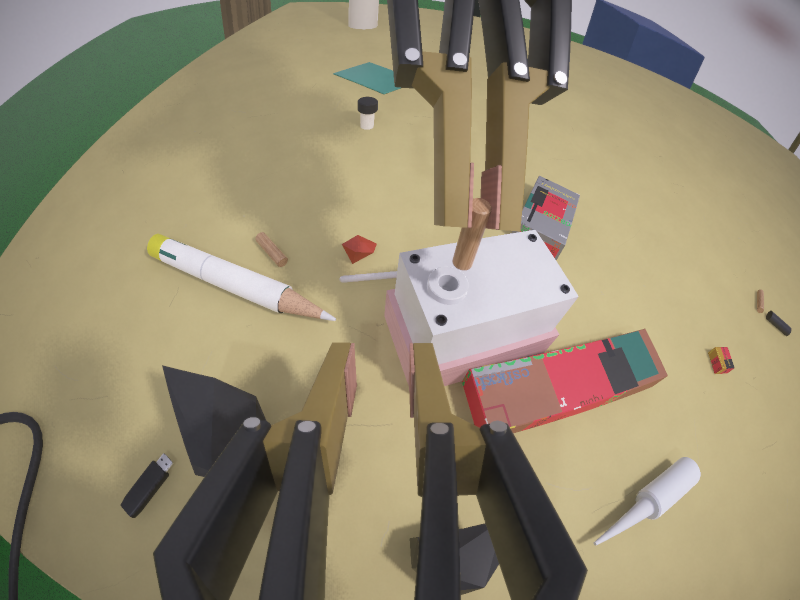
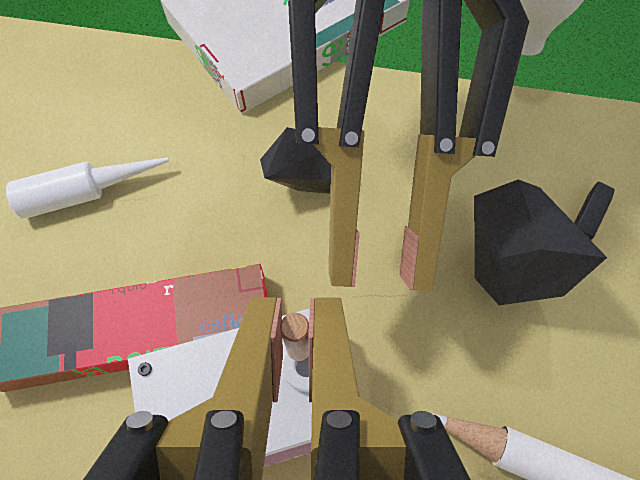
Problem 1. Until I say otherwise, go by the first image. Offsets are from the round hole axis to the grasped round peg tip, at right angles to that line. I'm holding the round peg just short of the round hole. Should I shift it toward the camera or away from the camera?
I should shift it away from the camera.
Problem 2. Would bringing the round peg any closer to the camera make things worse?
Yes
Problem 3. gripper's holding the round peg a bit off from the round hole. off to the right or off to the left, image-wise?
to the right
